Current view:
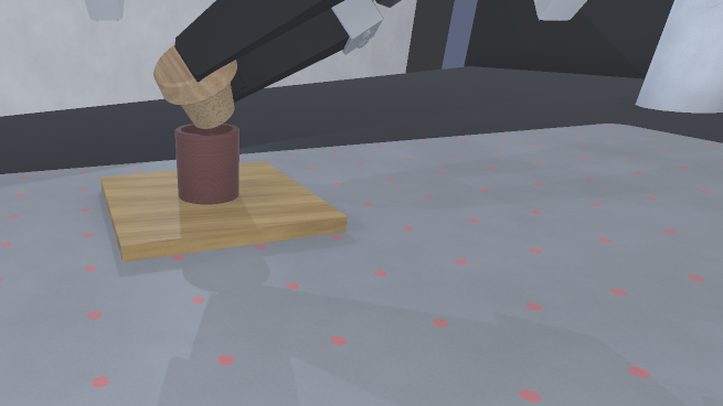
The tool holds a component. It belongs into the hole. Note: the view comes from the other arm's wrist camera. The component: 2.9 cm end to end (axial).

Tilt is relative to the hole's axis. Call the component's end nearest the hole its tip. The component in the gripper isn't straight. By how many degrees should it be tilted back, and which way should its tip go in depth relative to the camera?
26°, tip toward the camera
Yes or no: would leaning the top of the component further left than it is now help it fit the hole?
no
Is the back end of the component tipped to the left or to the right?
left
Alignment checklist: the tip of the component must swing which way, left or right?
left
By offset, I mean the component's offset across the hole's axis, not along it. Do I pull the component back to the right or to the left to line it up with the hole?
left
